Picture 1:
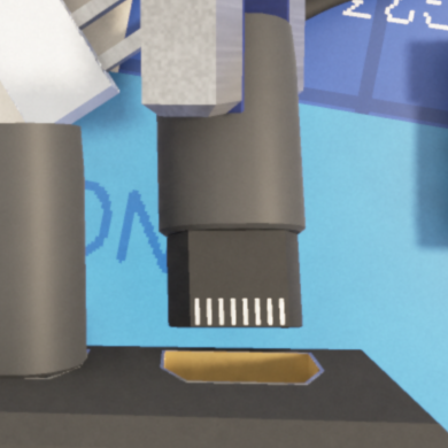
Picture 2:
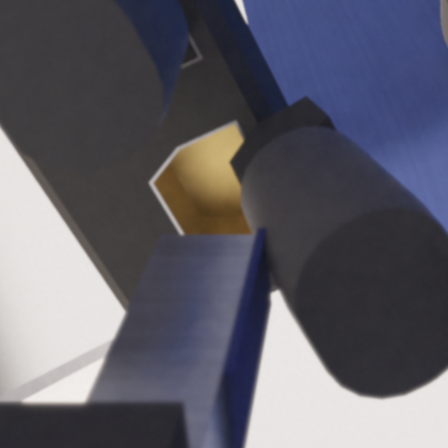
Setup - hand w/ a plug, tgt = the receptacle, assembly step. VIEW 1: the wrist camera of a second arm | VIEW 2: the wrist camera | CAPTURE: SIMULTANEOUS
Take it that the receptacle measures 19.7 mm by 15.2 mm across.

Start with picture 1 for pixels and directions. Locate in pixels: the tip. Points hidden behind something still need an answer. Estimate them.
[234, 327]
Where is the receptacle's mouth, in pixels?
[240, 366]
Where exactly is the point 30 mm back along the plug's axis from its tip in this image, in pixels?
[227, 128]
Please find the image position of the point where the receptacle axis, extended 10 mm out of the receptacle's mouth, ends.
[238, 289]
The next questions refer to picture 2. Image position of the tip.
[293, 173]
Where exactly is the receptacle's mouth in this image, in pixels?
[219, 199]
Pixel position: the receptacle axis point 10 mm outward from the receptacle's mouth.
[217, 228]
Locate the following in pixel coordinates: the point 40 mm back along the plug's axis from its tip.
[374, 284]
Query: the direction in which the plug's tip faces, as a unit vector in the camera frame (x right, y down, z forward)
[-0.30, -0.29, 0.91]
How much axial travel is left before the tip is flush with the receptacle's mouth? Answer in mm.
3 mm
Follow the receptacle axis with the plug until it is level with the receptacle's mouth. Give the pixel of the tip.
[292, 167]
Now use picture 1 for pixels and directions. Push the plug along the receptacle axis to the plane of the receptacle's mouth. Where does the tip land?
[234, 345]
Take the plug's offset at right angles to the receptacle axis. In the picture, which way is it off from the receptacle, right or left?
left
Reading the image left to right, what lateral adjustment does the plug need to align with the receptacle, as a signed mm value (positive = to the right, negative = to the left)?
+1 mm
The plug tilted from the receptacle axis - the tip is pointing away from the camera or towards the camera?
towards
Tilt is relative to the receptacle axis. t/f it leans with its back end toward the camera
false
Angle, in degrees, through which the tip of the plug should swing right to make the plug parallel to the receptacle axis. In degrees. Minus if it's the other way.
-1
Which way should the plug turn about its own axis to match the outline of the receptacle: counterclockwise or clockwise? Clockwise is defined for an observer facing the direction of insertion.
clockwise
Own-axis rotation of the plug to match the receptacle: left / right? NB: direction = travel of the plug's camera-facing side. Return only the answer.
left
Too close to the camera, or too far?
Too far.
